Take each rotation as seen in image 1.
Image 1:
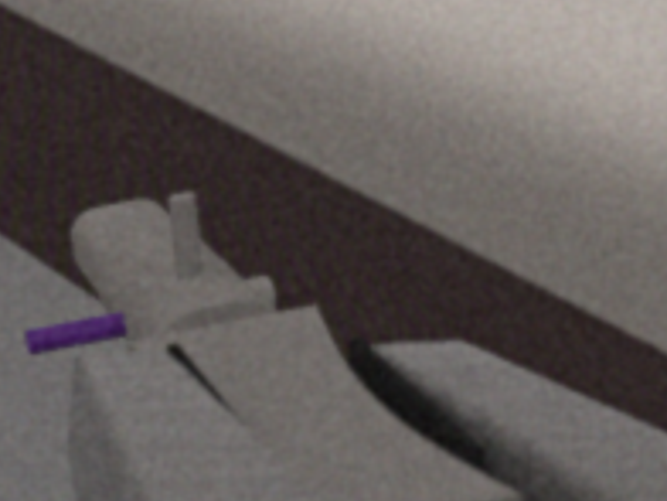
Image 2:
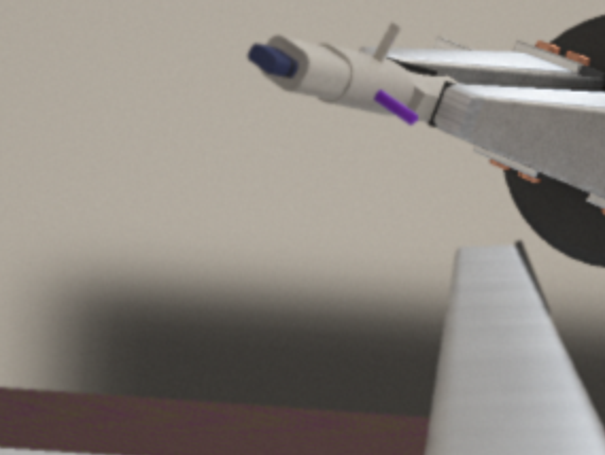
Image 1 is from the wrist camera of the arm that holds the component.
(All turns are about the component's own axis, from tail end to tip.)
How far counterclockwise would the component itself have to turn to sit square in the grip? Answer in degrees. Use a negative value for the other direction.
-10
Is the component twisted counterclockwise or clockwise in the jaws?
Counterclockwise
